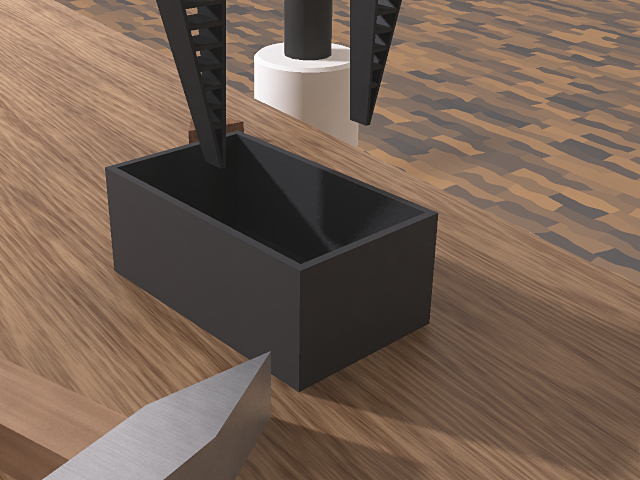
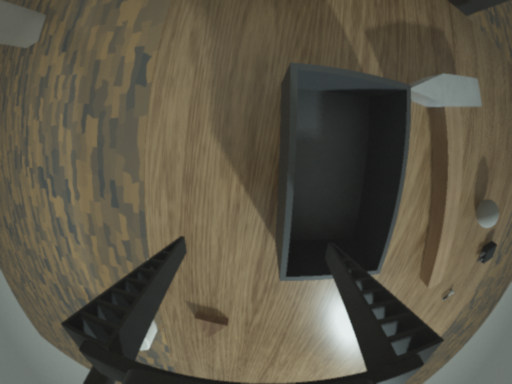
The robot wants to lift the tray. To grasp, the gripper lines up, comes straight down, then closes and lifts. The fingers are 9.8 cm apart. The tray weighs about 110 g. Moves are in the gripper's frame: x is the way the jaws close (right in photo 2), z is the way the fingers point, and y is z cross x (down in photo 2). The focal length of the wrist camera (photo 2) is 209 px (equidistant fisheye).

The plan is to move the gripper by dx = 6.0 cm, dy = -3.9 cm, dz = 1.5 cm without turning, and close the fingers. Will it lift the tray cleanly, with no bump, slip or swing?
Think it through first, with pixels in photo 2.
Open fingertips: (275, 187) and (397, 193)
Their height above the table: 3.8 cm
Way in: clear.
The fingers overlap it by 1.9 cm from their tips.
Width at the pads: 8.2 cm
Once gripped, the pads press on it head-on.
Weight: about 110 g
Center of mass: (334, 175), 1.0 cm horizontally from the middle of where it's gripped
The pads can hold that.
Answer: Yes.

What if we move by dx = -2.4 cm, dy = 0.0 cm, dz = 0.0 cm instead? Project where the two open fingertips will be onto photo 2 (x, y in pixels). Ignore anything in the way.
(155, 240) and (292, 250)

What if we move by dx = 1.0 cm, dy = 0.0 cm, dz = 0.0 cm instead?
(198, 245) and (339, 250)
